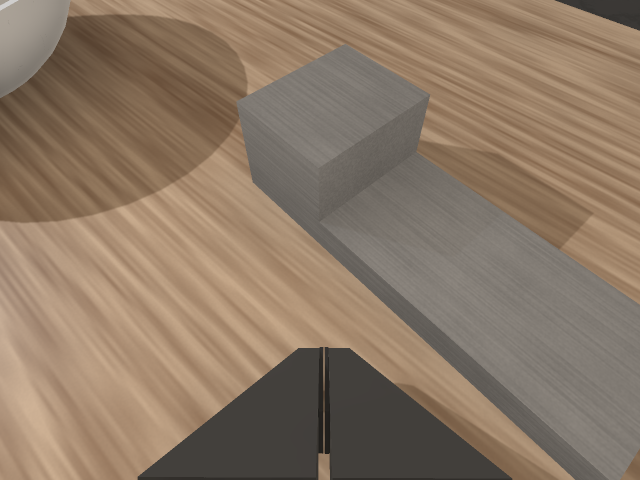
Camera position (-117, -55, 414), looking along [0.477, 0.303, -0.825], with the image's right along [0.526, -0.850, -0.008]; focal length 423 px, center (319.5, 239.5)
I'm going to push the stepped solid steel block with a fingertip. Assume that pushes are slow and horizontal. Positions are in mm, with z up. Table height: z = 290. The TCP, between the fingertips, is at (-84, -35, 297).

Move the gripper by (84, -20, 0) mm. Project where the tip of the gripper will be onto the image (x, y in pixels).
(493, 195)

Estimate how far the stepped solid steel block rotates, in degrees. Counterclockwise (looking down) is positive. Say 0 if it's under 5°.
51
